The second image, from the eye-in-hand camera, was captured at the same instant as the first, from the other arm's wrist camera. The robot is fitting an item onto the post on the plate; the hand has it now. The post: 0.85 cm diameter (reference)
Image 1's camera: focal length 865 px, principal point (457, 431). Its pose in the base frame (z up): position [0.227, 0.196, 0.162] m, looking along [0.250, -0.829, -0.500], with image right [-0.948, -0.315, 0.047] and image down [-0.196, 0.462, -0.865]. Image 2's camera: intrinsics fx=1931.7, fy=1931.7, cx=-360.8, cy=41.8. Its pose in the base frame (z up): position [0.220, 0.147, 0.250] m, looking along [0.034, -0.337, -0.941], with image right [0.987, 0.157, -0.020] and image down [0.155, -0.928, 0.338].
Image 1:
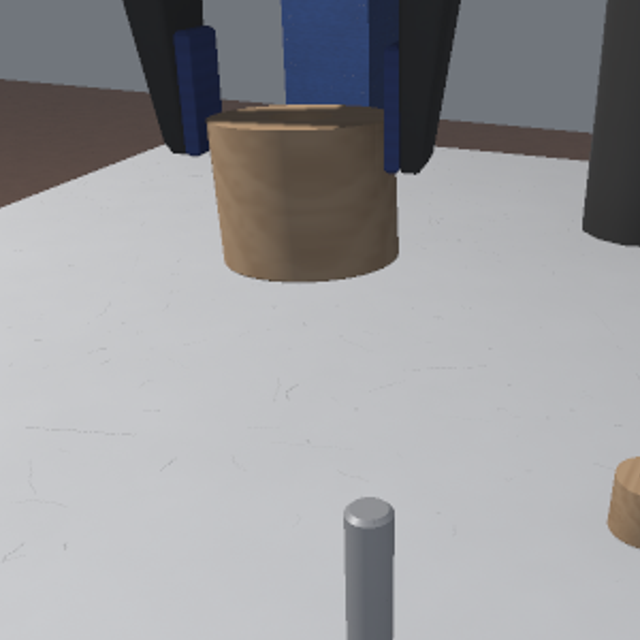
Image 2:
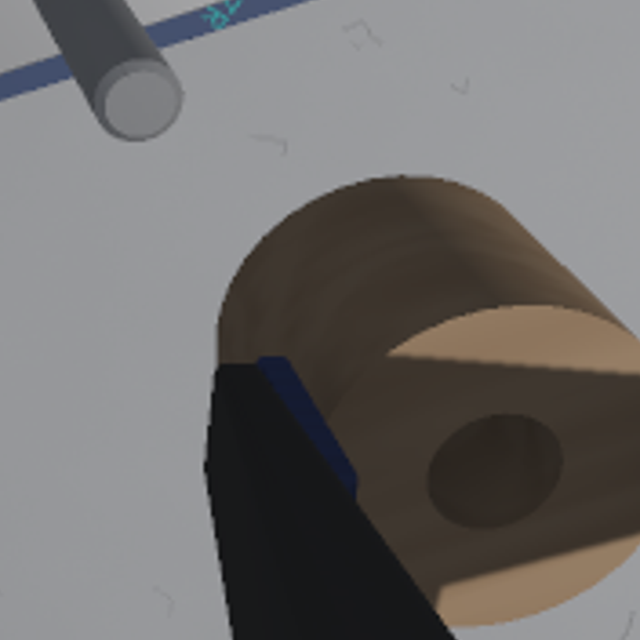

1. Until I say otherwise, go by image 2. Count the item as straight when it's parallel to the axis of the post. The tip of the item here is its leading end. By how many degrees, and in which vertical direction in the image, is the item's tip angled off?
2° up
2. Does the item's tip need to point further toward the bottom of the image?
Yes
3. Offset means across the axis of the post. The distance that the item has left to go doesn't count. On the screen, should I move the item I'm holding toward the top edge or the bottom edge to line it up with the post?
top
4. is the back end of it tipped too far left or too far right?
right
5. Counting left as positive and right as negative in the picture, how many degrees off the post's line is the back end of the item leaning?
-3°
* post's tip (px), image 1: (369, 508)
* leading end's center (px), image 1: (312, 256)
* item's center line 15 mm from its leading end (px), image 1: (303, 148)
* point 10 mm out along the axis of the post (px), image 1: (368, 457)
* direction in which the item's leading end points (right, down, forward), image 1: [0.00, 0.89, 0.46]
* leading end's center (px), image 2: (379, 323)
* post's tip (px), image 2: (140, 104)
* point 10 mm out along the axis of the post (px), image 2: (165, 145)
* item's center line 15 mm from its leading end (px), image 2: (467, 436)
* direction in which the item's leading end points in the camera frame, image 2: [-0.04, -0.37, 0.93]
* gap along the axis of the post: 42.2 mm
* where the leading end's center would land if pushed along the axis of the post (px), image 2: (227, 112)
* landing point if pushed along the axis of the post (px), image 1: (322, 499)
